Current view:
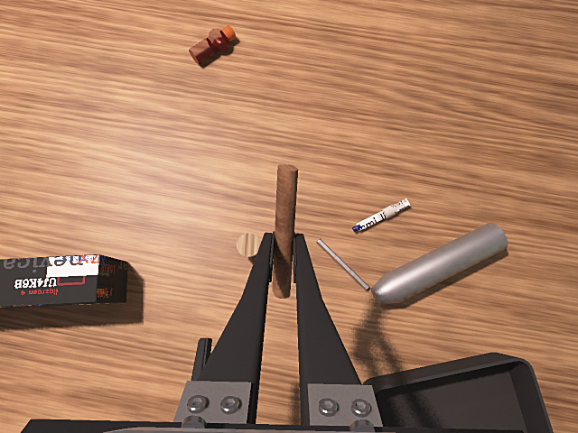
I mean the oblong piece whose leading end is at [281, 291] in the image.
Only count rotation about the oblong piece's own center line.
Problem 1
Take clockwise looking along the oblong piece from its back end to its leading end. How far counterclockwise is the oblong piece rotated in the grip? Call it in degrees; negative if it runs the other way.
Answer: 16.4
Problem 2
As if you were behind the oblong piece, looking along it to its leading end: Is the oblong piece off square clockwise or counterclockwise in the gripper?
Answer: Counterclockwise
